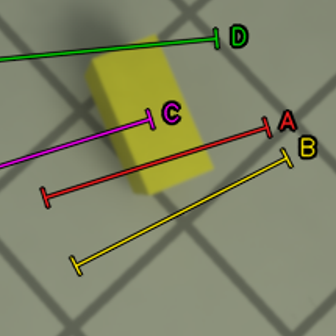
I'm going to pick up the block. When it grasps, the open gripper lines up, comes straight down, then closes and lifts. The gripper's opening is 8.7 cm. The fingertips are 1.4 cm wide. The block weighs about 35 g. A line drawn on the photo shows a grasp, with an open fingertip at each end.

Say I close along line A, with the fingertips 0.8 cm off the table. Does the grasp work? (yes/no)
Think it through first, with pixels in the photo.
Open fingertips: (45, 197) and (267, 127)
Way in: clear.
The fingers overlap it by 2.5 cm from their tips.
Width at the pads: 2.3 cm
Once gripped, the pads press on it head-on.
Weight: about 35 g
Center of mass: (143, 118), 1.7 cm horizontally from the middle of where it's gripped
The pads can hold that.
Answer: yes
